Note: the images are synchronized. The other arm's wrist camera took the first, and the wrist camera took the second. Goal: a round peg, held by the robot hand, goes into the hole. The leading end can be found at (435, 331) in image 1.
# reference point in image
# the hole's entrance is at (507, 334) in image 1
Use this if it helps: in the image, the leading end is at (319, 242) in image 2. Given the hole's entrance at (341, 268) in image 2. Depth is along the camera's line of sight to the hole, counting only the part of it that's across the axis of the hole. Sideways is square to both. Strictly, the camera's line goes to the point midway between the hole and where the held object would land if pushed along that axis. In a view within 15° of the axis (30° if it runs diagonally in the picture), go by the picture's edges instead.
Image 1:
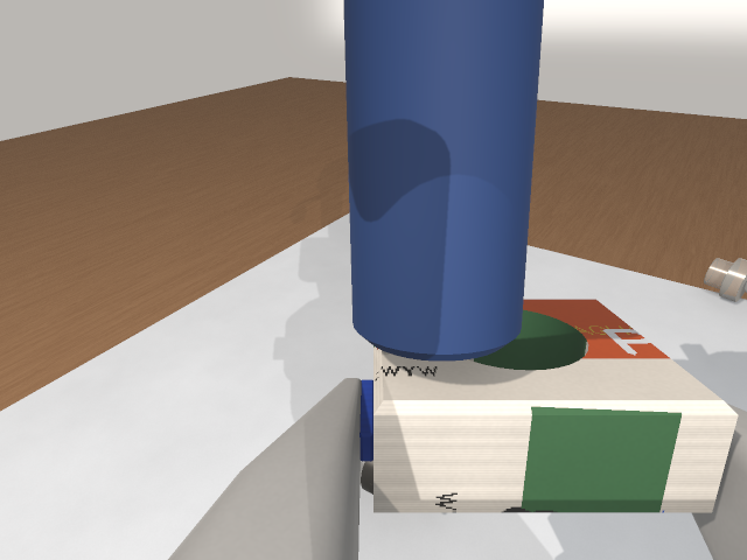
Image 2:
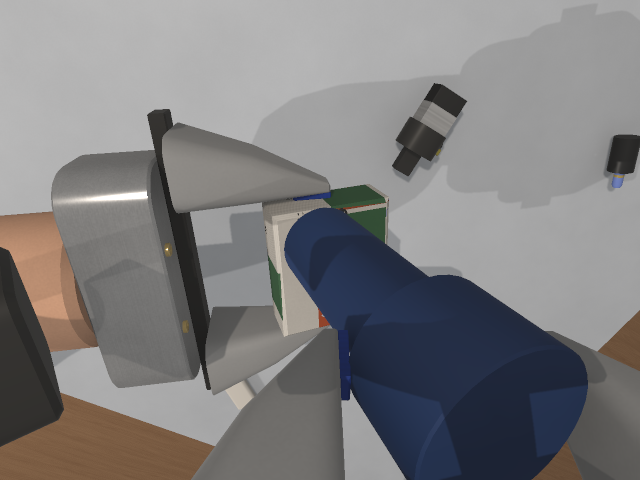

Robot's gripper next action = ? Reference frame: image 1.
Swing the round peg's rear end 2.5 deg nearer to the camera, pivoting on its leading end. Shift the round peg 13.0 mm to the right and 13.1 mm further from the camera. Then guide it straight in.
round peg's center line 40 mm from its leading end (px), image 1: (439, 83)
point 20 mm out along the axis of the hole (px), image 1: (517, 233)
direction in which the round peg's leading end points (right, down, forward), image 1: [0.02, 0.96, 0.26]
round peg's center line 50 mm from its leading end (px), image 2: (390, 316)
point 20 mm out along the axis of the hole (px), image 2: (361, 294)
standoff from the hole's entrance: 5.0 mm
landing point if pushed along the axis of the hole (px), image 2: (315, 237)
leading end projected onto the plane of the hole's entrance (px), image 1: (434, 357)
